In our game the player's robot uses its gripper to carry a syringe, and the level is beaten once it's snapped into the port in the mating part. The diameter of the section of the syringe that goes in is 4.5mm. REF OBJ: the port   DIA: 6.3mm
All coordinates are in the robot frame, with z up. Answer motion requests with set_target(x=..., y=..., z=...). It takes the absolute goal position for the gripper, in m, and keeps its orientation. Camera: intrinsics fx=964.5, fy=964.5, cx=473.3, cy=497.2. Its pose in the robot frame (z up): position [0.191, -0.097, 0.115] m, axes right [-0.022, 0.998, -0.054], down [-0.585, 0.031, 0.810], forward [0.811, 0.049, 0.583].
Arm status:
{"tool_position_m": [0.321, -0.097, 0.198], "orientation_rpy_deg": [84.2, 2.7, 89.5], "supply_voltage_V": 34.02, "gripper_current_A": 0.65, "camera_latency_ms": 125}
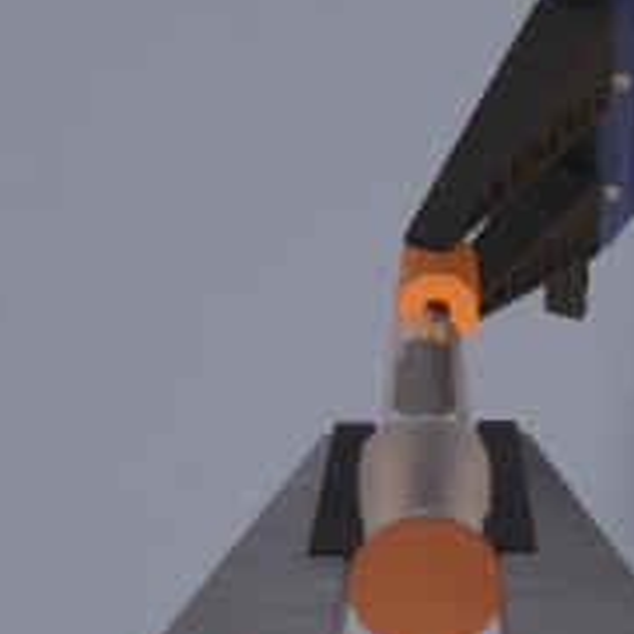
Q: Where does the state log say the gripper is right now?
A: [0.321, -0.097, 0.198]
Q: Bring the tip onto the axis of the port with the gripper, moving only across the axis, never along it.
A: set_target(x=0.321, y=-0.094, z=0.202)
